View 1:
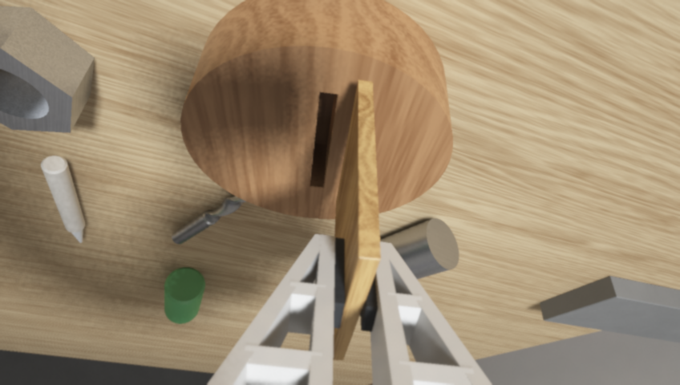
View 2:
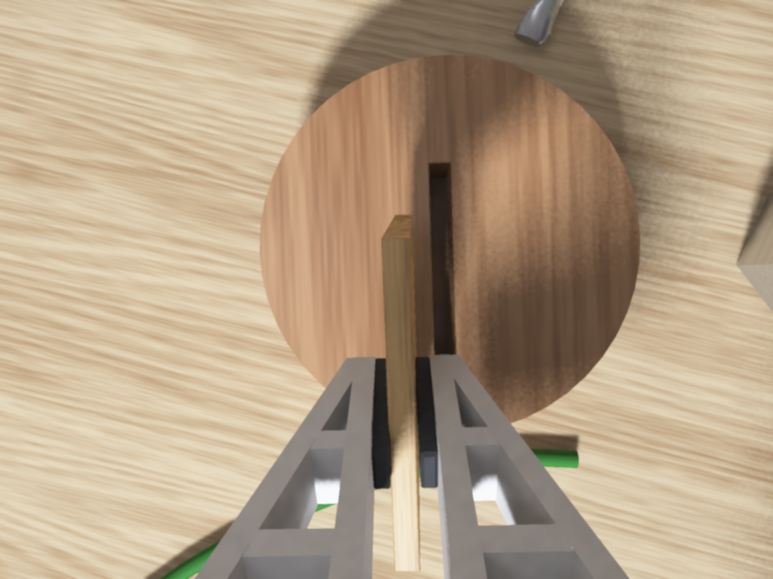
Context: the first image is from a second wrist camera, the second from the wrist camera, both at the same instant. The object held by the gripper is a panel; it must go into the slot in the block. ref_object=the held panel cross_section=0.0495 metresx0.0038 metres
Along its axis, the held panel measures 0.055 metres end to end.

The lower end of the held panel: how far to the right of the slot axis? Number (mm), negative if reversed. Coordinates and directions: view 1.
+10
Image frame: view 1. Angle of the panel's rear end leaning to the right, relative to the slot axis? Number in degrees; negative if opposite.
+1
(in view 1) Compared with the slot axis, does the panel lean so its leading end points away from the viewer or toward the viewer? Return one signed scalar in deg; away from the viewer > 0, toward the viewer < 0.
+10
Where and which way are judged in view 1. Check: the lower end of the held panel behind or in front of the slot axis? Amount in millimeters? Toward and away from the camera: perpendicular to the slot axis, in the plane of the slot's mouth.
12 mm in front
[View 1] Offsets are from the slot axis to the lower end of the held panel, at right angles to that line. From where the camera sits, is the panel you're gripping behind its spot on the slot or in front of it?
In front
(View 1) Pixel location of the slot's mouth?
(321, 147)
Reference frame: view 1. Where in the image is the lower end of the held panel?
(351, 149)
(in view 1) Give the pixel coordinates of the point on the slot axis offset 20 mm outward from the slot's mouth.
(316, 196)
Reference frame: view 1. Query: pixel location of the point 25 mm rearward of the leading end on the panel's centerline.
(350, 212)
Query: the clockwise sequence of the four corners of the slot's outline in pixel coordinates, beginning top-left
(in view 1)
(319, 92), (337, 94), (323, 187), (309, 186)
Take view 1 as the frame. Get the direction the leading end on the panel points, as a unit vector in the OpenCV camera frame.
[0.03, -0.74, 0.67]
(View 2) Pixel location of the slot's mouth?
(442, 266)
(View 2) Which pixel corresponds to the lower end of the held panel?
(407, 321)
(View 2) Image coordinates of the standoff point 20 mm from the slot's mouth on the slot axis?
(446, 263)
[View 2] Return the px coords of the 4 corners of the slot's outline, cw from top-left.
(428, 163), (450, 162), (456, 368), (434, 369)
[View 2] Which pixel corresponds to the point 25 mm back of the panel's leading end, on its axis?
(405, 352)
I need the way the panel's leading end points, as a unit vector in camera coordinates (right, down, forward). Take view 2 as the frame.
[0.05, -0.18, 0.98]
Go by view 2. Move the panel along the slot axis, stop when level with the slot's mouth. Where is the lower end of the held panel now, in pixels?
(408, 318)
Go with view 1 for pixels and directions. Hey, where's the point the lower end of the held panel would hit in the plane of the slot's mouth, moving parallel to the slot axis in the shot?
(352, 126)
